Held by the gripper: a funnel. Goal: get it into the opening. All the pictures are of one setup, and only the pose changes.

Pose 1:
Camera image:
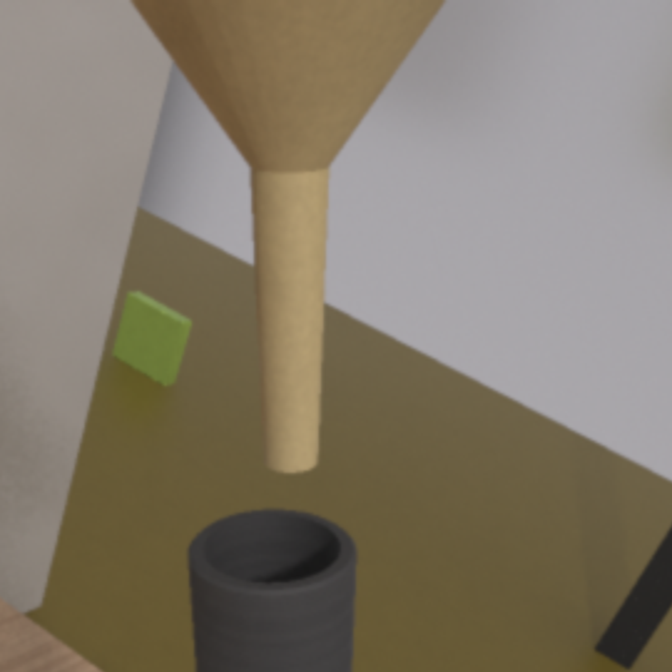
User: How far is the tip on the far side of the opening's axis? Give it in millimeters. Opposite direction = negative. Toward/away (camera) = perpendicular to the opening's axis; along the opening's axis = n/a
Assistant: 3.4
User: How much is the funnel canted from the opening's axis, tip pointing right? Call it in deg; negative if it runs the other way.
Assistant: 0
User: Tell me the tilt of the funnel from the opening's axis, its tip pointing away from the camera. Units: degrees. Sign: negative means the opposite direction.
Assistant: 0
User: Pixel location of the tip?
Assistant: [290, 460]

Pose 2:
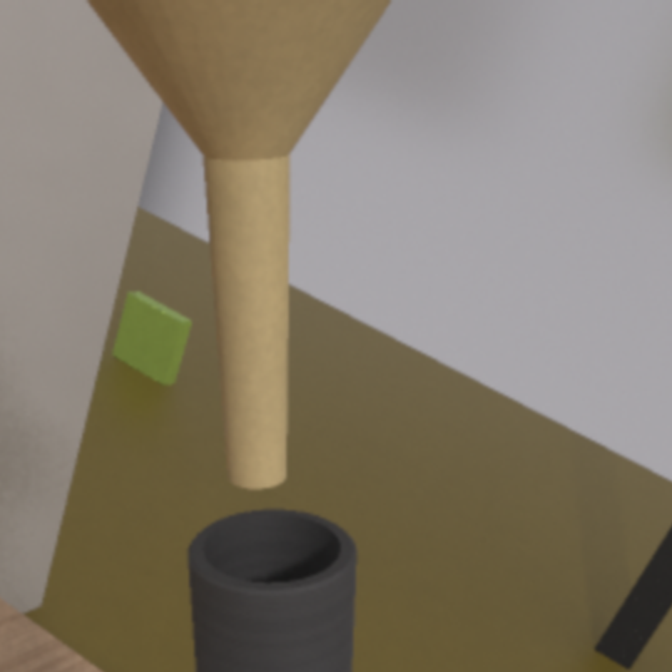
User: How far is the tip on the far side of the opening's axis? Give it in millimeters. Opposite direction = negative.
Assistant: -4.2
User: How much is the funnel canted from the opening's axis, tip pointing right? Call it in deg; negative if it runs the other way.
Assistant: 0
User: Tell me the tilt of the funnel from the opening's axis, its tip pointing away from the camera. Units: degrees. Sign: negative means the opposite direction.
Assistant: 0
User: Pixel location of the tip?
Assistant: [257, 475]

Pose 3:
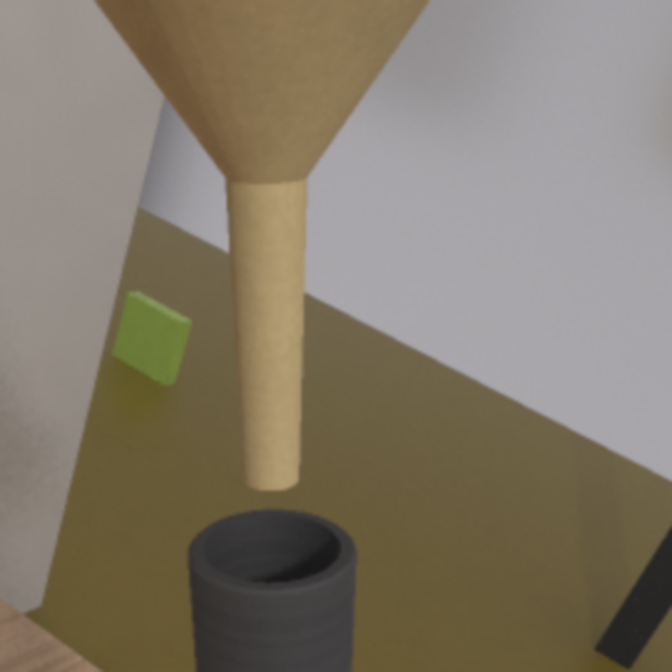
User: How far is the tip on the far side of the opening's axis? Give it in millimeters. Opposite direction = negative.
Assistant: 0.0
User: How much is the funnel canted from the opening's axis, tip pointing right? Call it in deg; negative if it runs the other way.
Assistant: 0
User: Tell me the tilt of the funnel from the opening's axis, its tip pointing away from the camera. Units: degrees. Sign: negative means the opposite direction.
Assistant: 0
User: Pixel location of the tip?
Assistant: [271, 478]
